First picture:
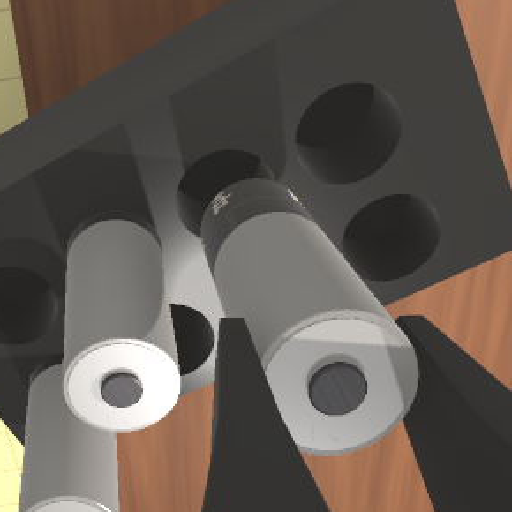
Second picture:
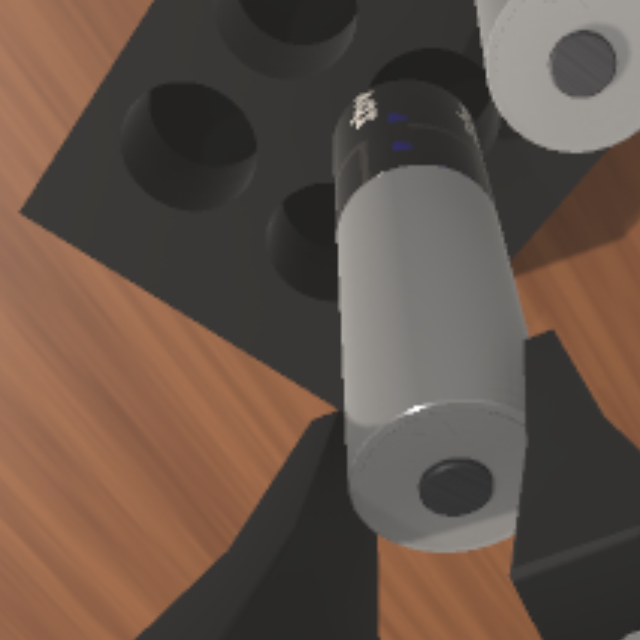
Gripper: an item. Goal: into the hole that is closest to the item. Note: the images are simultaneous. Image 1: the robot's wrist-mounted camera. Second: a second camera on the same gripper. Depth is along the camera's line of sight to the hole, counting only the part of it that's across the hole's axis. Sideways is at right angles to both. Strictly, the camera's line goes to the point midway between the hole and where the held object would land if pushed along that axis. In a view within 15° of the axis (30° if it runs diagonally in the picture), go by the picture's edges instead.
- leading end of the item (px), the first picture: [252, 229]
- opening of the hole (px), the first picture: [226, 197]
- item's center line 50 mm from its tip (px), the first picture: [303, 326]
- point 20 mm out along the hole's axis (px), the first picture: [239, 241]
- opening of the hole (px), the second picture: [431, 116]
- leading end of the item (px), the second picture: [405, 144]
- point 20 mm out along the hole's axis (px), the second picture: [431, 160]
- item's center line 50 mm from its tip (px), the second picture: [436, 356]
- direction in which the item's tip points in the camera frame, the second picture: [-0.10, -0.60, 0.79]
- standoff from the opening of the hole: 12.7 mm
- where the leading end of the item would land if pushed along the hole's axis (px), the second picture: [406, 118]
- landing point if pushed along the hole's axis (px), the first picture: [242, 202]
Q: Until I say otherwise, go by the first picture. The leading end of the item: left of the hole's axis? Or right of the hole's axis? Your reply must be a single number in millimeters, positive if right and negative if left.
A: 3.0
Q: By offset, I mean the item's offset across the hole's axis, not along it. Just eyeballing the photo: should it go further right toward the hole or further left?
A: It should go further left.
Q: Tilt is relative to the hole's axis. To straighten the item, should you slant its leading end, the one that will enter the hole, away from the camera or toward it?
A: toward
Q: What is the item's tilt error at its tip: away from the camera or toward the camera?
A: The tip is off by 10° away from the camera.
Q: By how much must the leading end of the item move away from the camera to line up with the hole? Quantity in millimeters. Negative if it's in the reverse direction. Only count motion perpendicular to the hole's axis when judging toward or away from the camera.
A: -2.5
